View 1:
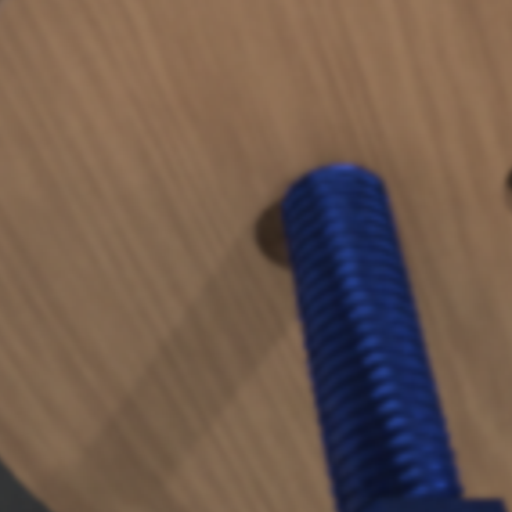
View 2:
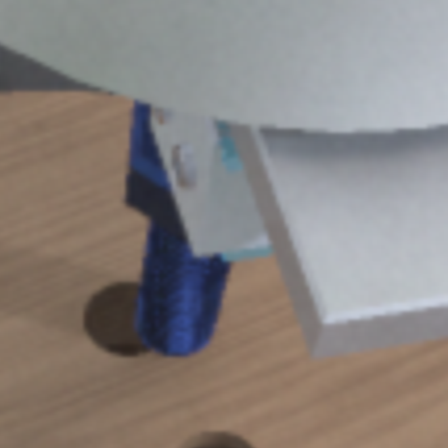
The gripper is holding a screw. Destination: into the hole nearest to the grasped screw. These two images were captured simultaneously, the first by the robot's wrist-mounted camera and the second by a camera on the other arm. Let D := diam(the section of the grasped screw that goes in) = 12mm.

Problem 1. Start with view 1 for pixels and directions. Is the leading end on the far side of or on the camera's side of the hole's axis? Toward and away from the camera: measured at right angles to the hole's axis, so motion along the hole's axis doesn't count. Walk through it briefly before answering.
View 1: leading end at (333, 201), hole at (313, 235)
View 2: leading end at (174, 322), hole at (128, 318)
Let g be the gap along the axis, d the offset away from view 1's camera, and s the offset to the right in view 1
s ≈ 2.2 mm
In view 1 it looks -3.7 mm out along the axis: 0.72 g + 0.69 d - 0.01 s = -3.7
In view 2 it looks 6.7 mm across the axis (right is positive): -0.98 d + 0.2 s = 6.7
Solving: g = 1.0 mm, d = -6.4 mm
Answer: Camera's side
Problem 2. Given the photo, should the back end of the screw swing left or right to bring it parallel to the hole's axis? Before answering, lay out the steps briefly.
Leading end at (333, 201)
30 mm back along its center line: (382, 425)
If it were straight, that would be at (330, 429)
The difference has a component of 51.8 px right
At about 10.76 px/mm, that's 51.8 / 10.76 = 4.8 mm
Its back end leans asin(4.8 / 30) = 9° that way, so its leading end points left
Answer: Left
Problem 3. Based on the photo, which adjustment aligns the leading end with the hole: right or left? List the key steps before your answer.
Leading end at (333, 201), hole at (313, 235)
Gap along the axis ≈ 1.0 mm
Pushed straight in, it lands at (334, 194)
Its miss has a component of 19.9 px right
Scale that way ≈ 9.22 px/mm
Offset = 19.9 / 9.22 = 2.2 mm
Answer: Left
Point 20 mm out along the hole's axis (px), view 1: (309, 378)
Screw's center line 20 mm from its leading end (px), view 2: (187, 261)
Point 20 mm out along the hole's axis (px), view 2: (132, 238)
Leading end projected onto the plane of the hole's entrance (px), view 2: (174, 325)
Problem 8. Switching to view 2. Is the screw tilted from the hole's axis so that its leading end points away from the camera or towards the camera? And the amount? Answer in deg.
Away, 9 degrees
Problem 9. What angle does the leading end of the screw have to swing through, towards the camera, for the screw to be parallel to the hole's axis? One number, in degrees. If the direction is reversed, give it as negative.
9
